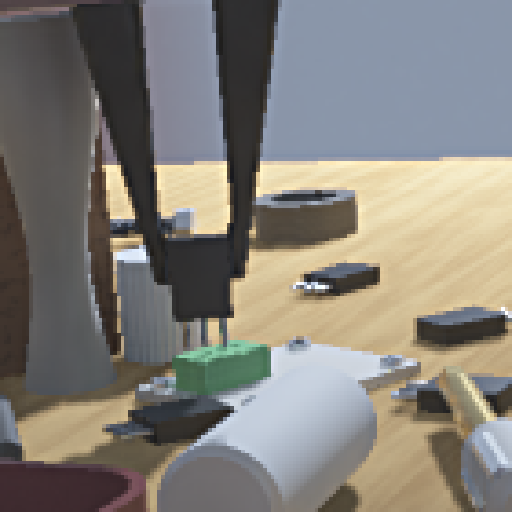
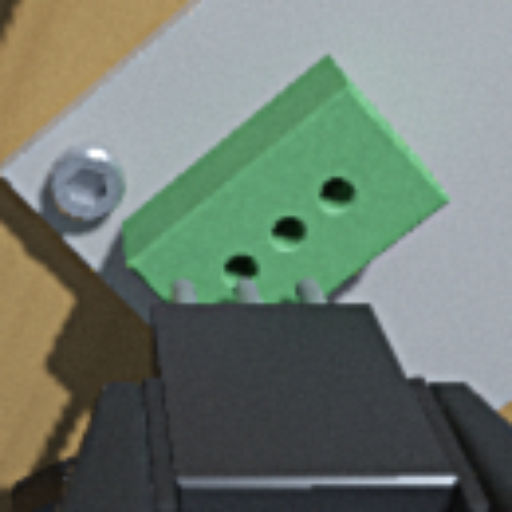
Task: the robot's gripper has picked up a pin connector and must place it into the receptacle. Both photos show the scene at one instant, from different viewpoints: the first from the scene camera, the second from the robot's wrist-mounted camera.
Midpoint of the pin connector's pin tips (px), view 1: [206, 347]
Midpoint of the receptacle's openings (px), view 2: [288, 234]
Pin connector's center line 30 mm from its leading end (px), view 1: [197, 238]
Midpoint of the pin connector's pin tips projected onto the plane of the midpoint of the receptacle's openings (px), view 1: [206, 354]
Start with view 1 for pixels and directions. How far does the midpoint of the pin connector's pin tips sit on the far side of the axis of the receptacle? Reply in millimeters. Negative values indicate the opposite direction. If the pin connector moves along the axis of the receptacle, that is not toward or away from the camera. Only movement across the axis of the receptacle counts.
-3.8
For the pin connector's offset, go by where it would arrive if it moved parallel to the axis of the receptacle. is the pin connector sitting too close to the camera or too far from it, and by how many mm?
too close to the camera, 3.8 mm
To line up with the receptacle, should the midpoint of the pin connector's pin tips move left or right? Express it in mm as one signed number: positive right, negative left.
3.8
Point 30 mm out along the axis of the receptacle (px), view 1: [211, 242]
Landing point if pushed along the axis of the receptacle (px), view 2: [241, 277]
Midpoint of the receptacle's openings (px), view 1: [220, 350]
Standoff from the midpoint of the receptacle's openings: 2.1 mm
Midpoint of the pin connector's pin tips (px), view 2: [244, 289]
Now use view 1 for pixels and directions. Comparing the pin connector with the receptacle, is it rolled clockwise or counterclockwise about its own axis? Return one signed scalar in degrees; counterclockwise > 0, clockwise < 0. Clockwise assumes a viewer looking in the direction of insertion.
-41.5
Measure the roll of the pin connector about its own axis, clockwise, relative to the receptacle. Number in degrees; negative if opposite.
41.5
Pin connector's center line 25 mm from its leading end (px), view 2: [297, 470]
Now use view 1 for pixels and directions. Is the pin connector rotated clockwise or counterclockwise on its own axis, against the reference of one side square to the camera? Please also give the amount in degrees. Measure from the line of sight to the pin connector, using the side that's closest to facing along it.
Can't tell exactly from this view: probably between 22.0° clockwise and 16.0° counterclockwise. A closer look or another angle would help.
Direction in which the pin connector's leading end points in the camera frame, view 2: [0.01, -0.29, 0.96]
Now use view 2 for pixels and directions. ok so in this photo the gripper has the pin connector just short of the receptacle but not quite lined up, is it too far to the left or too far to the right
too far to the left
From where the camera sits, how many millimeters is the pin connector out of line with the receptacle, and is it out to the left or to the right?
4.8 mm, to the left
